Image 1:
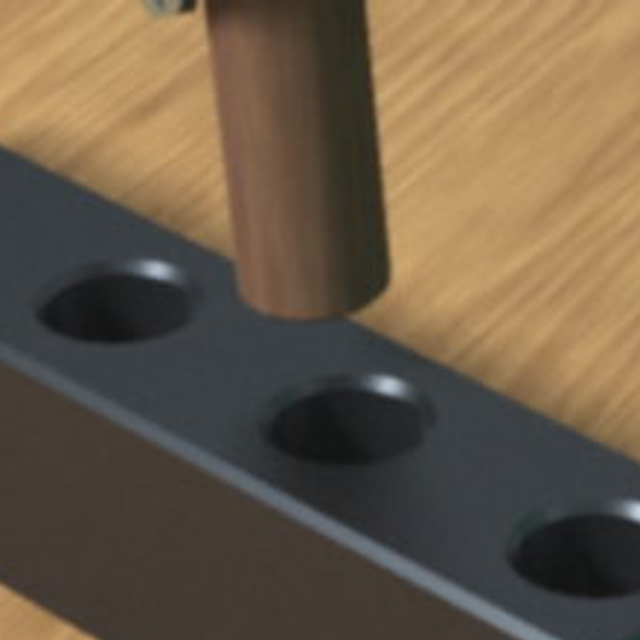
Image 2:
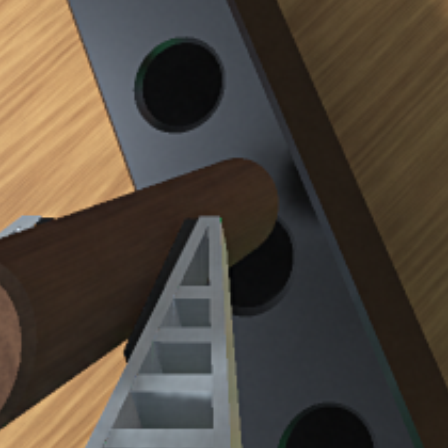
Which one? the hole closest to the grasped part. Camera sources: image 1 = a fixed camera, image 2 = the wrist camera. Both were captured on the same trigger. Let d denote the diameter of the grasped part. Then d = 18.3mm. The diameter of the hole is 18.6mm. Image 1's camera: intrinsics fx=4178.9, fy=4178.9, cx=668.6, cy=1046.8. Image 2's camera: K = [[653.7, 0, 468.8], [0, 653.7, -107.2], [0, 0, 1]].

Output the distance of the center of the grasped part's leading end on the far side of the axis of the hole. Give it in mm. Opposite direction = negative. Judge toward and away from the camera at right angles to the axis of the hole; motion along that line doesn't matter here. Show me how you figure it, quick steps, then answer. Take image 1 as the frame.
Image 1: tip at (316, 287), hole at (347, 419)
Image 2: tip at (236, 205), hole at (248, 261)
Let g be the gap along the axis, d the offset away from image 1's camera, and s the offset to the right in image 1
s ≈ -3.0 mm
In image 1 it looks 15.6 mm out along the axis: 0.86 g + 0.51 d = 15.6
In image 2 it looks -3.5 mm out along the axis: 0.41 g - 0.74 d - 0.54 s = -3.5
Solving: g = 10.6 mm, d = 12.8 mm
So: 12.8
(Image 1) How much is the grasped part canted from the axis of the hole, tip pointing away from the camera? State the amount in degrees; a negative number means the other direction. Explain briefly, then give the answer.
If it were straight, the grasped part would be seen about 61° from end-on
It's seen about 61° from end-on
Its rear end leans 61 - 61 = 0°
So: 0
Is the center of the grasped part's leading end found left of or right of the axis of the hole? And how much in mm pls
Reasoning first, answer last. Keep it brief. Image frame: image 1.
Tip at (316, 287), hole at (347, 419)
Gap along the axis ≈ 10.6 mm
Pushed straight in, it lands at (320, 365)
Its miss has a component of 25.0 px left
Scale that way ≈ 8.4 px/mm
Offset = 25.0 / 8.4 = 3.0 mm
So: left, 3.0 mm
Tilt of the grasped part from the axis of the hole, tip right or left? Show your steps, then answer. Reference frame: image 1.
Tip at (316, 287)
30 mm back along its center line: (290, 55)
If it were straight, that would be at (303, 53)
The difference has a component of 13.2 px left
At about 8.77 px/mm, that's 13.2 / 8.77 = 1.5 mm
Its rear end leans asin(1.5 / 30) = 3° that way, so its tip points right
So: right
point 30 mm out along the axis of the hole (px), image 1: (336, 189)
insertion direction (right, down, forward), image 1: [-0.01, 0.78, 0.63]
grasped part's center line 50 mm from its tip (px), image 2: (67, 292)
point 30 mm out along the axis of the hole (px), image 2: (183, 316)
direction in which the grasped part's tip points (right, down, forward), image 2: [0.09, 0.24, 0.97]
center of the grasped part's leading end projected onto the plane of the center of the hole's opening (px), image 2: (255, 194)
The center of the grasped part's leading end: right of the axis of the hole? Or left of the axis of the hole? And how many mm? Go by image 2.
right, 0.4 mm
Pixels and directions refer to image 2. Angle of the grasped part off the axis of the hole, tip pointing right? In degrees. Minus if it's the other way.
3
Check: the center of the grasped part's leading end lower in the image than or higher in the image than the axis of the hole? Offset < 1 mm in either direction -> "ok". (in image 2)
higher
